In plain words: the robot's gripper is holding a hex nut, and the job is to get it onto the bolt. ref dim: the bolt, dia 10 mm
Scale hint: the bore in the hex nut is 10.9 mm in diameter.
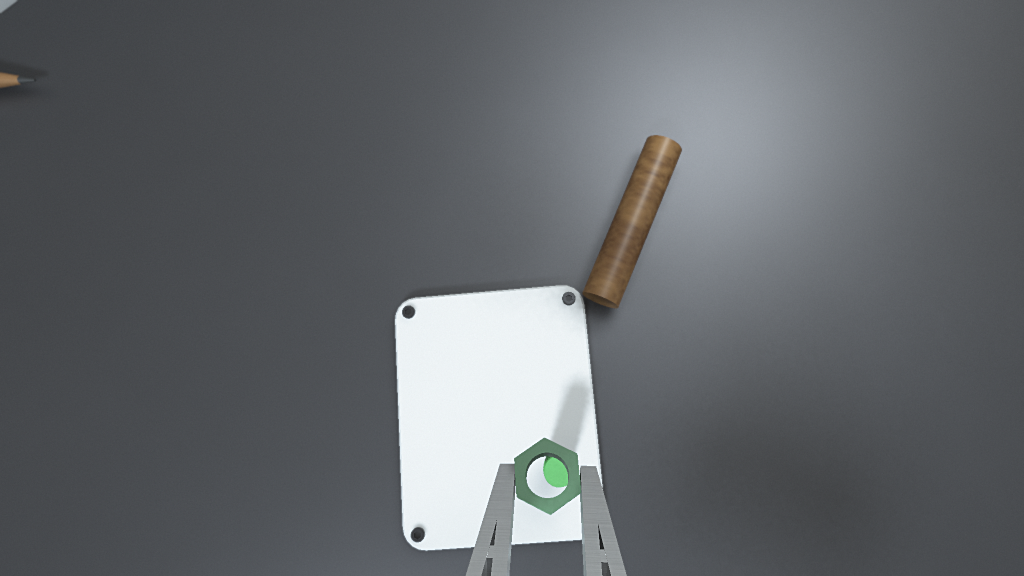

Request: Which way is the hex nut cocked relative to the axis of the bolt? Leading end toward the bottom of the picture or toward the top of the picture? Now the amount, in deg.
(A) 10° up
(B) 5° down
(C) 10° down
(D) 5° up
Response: C
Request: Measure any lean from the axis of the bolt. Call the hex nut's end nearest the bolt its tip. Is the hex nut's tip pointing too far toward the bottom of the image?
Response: Yes
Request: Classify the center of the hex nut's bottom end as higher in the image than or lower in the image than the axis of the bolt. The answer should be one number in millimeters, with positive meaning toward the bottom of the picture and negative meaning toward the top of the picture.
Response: -1
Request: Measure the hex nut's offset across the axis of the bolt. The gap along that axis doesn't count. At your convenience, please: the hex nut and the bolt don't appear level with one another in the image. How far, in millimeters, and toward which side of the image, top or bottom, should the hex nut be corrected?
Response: Toward the bottom, 1 mm
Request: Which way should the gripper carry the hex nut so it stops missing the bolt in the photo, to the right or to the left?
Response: It should carry it to the right.
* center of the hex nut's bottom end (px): (547, 477)
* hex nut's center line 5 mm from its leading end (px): (547, 476)
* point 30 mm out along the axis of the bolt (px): (560, 481)
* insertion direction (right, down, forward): [0.06, 0.20, 0.98]
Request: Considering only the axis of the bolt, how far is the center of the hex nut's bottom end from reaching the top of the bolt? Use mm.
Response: Unclear when looking along the axis: roughly 21 to 41 mm. A side view would settle it.
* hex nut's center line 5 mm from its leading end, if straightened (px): (547, 479)
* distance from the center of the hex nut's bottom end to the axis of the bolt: 4 mm
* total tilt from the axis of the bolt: 10°
